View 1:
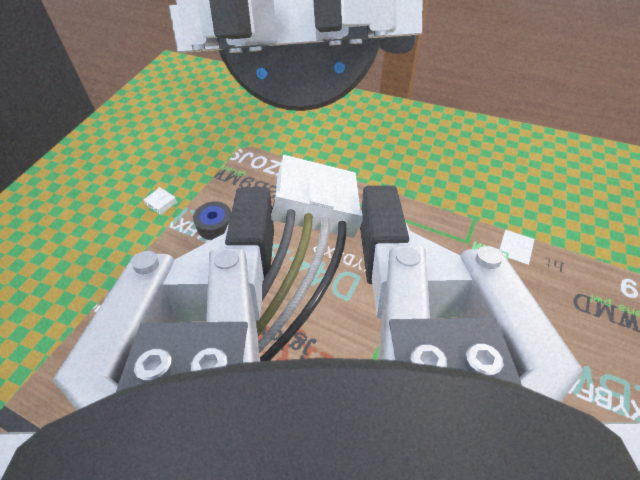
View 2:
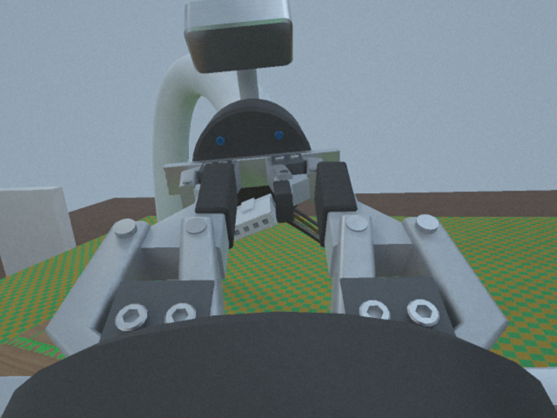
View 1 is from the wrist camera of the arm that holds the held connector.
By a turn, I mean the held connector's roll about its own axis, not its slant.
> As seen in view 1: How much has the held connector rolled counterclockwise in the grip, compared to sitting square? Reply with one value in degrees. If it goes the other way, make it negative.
-17
